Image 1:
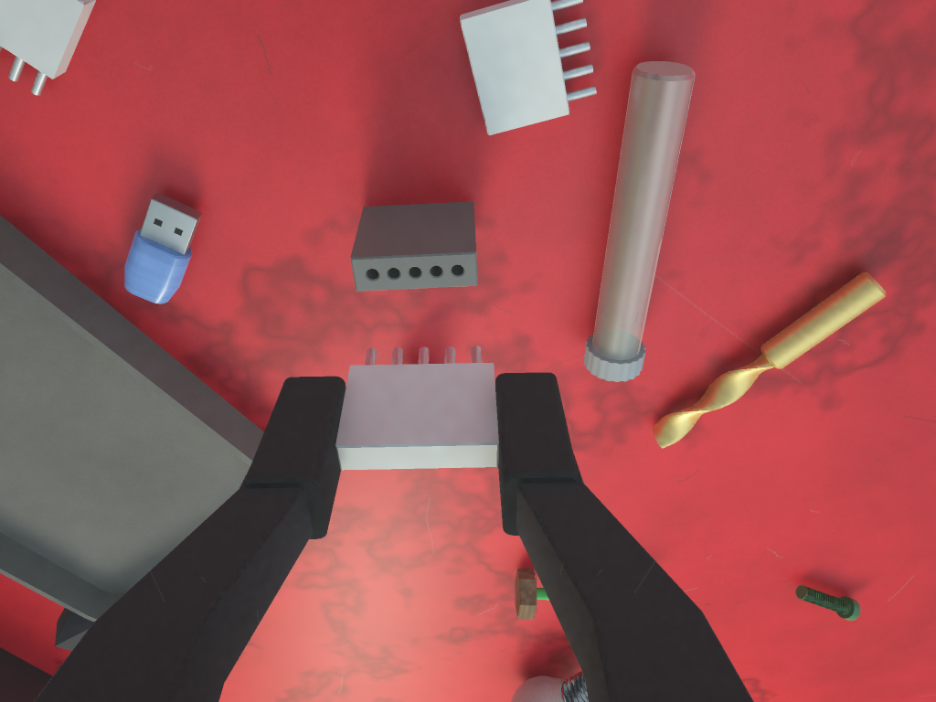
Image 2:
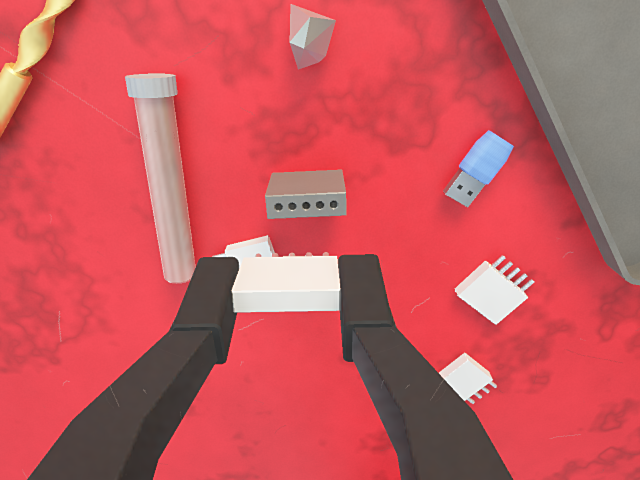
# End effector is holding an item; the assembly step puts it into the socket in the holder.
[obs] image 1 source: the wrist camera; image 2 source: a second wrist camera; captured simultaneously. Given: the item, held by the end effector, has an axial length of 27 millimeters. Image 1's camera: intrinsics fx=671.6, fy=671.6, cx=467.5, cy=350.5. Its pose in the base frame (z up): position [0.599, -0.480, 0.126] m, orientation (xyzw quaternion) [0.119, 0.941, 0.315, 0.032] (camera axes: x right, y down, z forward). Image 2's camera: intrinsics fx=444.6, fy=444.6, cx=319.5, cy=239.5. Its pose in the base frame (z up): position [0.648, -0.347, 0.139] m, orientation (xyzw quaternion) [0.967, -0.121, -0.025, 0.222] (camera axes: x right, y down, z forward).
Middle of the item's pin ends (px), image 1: (424, 350)
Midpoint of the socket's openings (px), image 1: (415, 272)
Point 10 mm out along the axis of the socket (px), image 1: (412, 295)
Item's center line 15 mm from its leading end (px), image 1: (421, 405)
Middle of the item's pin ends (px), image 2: (292, 255)
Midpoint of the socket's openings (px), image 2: (306, 206)
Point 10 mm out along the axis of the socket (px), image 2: (305, 216)
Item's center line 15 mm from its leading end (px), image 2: (289, 278)
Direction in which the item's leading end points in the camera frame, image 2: [-0.01, -0.38, 0.92]
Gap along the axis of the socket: 34.3 mm
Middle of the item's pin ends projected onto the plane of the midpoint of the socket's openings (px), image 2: (296, 212)
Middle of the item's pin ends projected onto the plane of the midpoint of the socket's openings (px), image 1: (429, 263)
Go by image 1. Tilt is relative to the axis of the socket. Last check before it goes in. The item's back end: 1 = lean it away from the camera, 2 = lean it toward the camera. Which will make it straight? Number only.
2
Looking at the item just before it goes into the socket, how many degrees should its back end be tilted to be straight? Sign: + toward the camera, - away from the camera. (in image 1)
+3.4°
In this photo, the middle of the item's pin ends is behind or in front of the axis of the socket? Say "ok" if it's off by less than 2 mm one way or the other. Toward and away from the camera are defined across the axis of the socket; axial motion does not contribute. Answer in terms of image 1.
In front
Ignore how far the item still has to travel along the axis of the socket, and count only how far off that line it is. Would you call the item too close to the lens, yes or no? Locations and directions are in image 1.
Yes
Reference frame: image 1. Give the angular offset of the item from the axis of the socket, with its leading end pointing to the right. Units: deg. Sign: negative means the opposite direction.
-0.3
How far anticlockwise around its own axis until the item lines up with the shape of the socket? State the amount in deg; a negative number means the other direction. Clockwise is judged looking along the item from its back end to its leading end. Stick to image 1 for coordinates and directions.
1.8
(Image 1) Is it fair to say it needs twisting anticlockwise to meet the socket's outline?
Yes
